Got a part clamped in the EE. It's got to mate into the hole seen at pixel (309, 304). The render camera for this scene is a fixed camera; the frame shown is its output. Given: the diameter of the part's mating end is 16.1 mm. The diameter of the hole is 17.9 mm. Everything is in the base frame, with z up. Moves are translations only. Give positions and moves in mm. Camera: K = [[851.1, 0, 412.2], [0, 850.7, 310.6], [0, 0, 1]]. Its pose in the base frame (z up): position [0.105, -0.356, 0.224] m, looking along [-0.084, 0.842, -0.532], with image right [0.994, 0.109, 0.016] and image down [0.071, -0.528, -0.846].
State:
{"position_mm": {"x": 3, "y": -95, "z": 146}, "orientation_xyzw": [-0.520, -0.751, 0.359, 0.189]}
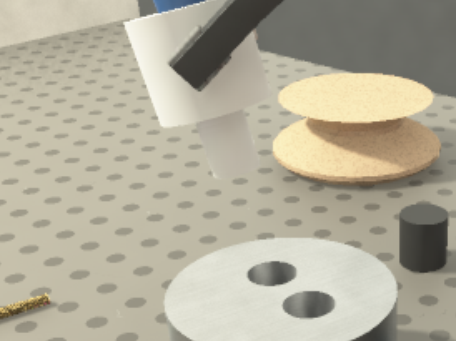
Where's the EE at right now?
{"x": 3, "y": -95, "z": 146}

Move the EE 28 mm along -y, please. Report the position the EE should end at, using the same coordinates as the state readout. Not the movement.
{"x": 3, "y": -123, "z": 146}

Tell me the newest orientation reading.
[-0.520, -0.751, 0.359, 0.189]

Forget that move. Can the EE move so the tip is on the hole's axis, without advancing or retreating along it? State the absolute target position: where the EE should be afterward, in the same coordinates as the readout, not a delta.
{"x": 29, "y": -112, "z": 146}
